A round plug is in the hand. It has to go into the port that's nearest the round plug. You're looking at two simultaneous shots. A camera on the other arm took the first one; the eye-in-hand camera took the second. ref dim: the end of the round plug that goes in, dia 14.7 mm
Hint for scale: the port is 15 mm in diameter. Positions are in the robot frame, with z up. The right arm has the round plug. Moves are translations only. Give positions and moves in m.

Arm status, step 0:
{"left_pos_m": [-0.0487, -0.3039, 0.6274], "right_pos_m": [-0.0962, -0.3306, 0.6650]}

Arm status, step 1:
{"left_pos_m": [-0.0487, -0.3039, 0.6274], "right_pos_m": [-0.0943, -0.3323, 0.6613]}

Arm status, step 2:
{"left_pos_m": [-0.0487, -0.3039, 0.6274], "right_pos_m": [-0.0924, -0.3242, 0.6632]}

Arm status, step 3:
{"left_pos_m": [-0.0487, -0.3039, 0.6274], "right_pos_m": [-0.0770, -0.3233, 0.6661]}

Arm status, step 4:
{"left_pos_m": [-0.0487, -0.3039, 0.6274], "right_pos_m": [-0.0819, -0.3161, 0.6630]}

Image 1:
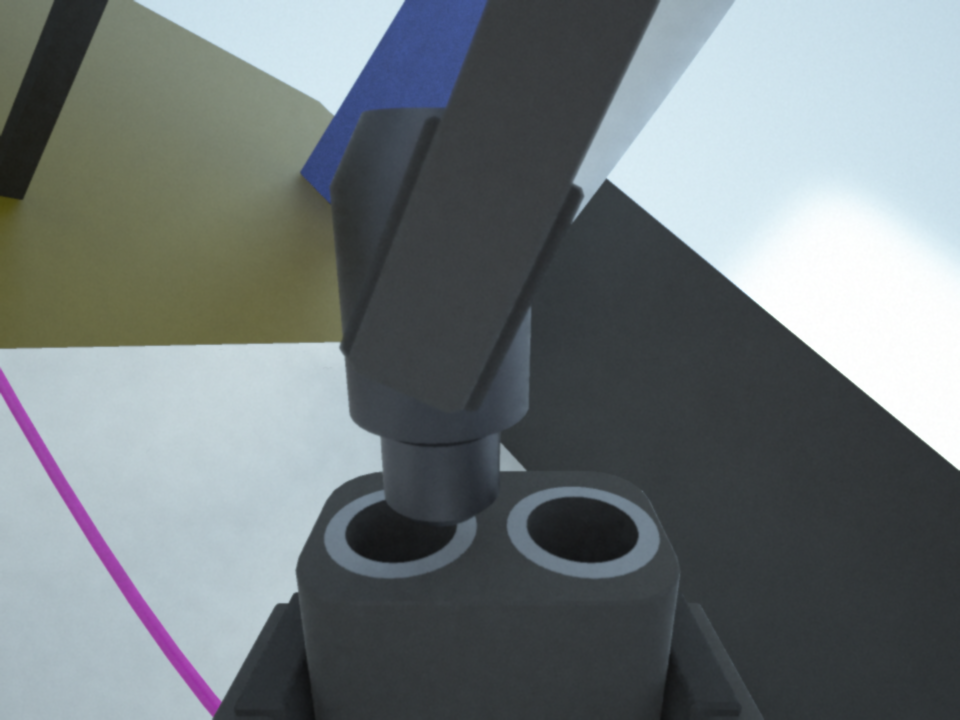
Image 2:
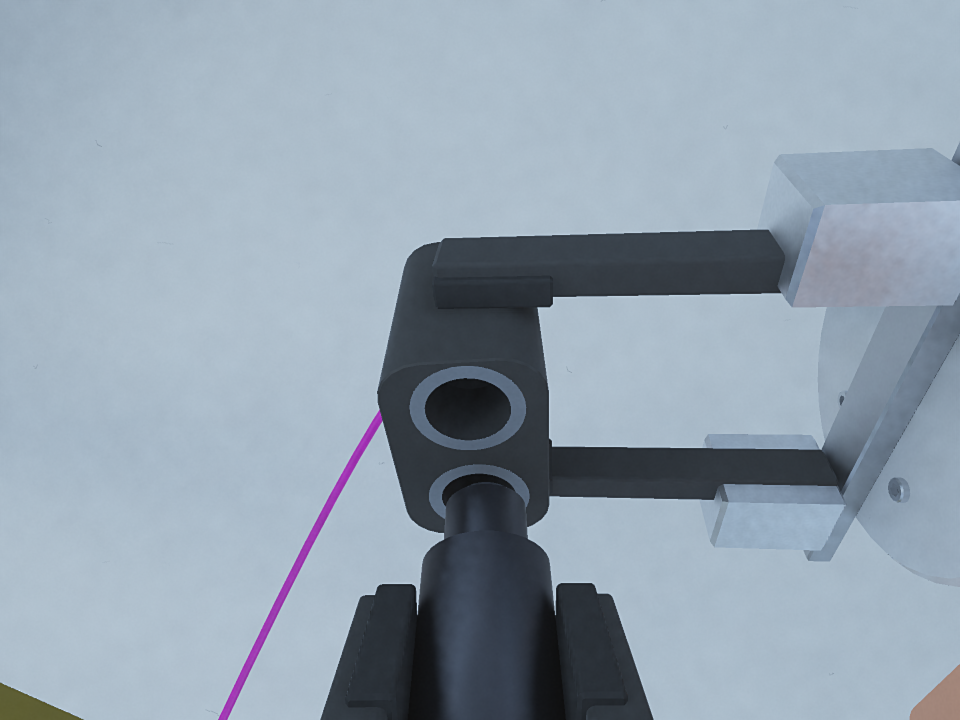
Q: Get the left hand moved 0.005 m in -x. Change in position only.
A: [-0.0050, 0.0000, 0.0000]
